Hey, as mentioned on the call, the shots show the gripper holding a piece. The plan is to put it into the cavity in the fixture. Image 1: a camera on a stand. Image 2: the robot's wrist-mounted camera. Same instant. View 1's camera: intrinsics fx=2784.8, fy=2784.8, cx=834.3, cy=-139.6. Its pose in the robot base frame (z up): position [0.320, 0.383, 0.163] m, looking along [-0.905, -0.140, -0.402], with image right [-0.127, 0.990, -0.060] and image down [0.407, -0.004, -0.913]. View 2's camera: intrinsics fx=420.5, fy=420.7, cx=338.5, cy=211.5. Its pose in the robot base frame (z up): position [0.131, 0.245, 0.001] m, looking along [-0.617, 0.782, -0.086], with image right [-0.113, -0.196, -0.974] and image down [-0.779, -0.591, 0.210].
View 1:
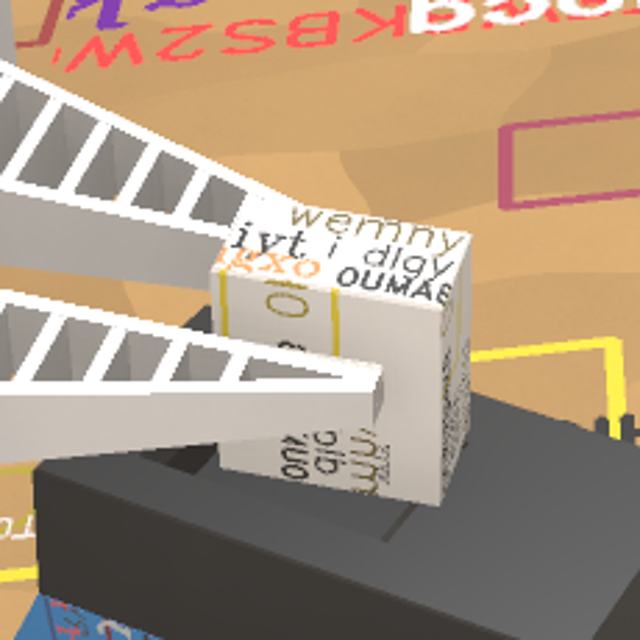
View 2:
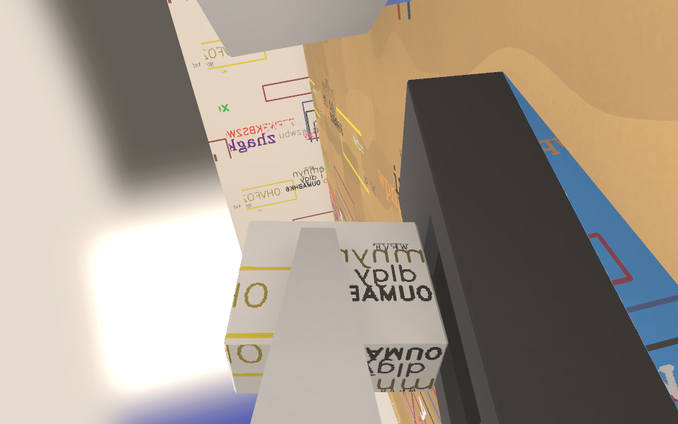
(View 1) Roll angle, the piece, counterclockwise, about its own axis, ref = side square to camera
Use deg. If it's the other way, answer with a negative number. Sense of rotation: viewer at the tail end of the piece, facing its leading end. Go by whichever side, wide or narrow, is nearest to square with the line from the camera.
-18

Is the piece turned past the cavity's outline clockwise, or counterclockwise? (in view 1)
counterclockwise

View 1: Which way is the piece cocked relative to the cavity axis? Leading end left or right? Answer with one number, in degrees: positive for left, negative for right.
-1

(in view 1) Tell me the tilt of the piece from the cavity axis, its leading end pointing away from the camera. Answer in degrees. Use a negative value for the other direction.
6

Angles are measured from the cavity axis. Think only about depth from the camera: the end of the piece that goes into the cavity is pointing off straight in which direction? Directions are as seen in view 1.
Away from the camera

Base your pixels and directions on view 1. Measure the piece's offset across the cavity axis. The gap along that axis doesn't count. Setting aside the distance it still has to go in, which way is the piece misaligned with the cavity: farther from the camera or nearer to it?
Nearer
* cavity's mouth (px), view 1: (305, 449)
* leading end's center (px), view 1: (346, 449)
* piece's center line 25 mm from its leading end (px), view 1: (343, 279)
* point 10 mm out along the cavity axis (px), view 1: (305, 376)
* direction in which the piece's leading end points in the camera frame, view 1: [-0.08, 0.83, 0.55]
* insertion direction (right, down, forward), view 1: [-0.09, 0.89, 0.45]
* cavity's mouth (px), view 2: (443, 329)
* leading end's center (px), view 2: (424, 299)
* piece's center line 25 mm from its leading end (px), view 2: (268, 299)
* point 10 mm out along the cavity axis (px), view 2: (378, 334)
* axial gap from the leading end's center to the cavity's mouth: 0.002 m
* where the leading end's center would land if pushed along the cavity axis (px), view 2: (436, 298)
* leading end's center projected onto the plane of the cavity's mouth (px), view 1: (346, 463)

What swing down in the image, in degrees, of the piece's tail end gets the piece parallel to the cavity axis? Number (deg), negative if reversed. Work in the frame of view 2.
4

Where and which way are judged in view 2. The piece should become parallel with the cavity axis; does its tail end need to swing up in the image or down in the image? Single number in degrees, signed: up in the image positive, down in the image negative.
-4

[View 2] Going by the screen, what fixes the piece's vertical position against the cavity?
Bring it lower

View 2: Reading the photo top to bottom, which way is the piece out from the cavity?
Toward the top
